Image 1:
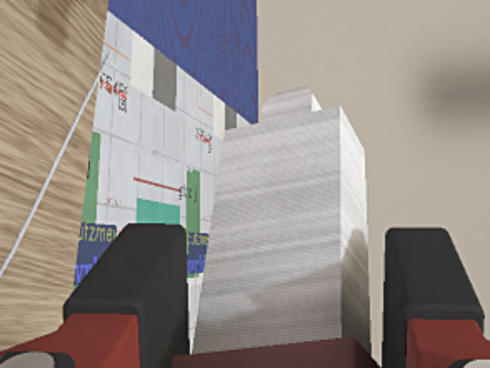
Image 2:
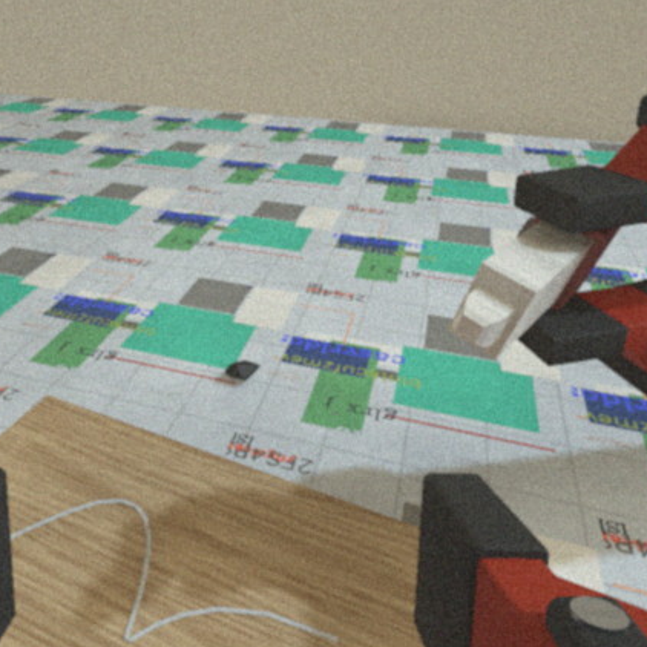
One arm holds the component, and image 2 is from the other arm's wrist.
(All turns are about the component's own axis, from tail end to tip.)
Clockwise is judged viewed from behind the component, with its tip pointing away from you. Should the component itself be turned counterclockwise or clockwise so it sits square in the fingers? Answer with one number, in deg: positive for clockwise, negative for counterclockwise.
+20

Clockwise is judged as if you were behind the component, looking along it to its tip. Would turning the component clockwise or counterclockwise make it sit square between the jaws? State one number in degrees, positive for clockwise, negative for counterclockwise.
+20
